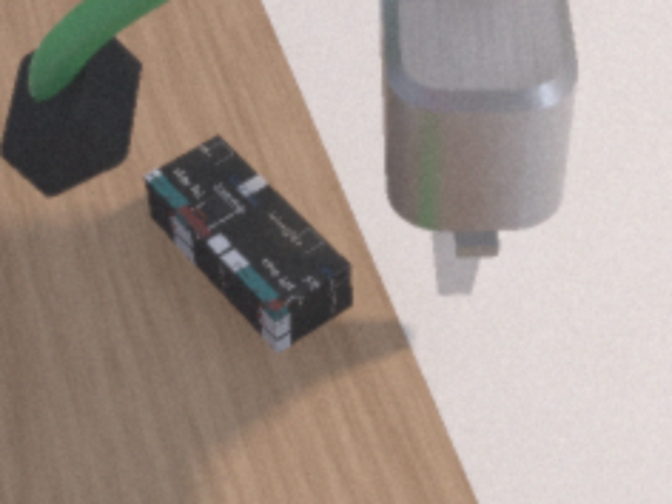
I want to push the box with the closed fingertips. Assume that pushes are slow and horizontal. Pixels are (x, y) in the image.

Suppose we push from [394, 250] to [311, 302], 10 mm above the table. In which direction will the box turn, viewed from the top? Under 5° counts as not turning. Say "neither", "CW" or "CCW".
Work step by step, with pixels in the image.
In the image, it goes mostly left.
The center of mass is at [247, 240].
The push's line passes below the center of mass.
Pushing left, below the center of mass, turns it clockwise.
Answer: CW
